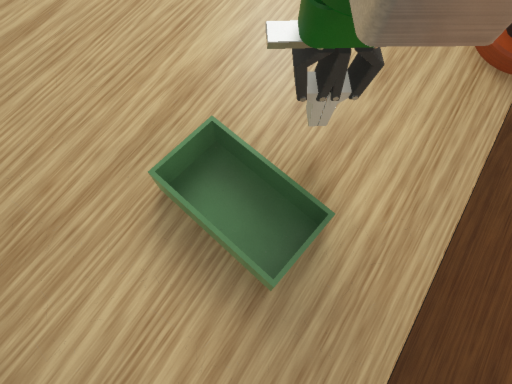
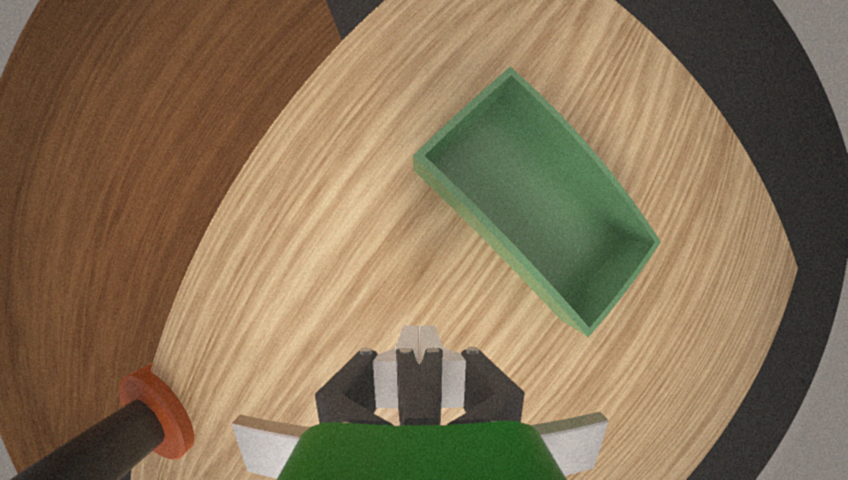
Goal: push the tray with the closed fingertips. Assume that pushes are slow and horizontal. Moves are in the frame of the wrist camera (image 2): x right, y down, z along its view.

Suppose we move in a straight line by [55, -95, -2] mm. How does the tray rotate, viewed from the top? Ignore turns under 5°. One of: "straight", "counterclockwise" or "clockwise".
clockwise

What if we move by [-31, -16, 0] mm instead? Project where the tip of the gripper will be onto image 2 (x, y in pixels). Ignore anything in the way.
[358, 314]

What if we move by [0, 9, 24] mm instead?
[419, 345]

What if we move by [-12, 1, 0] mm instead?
[395, 345]

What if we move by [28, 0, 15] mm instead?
[468, 335]
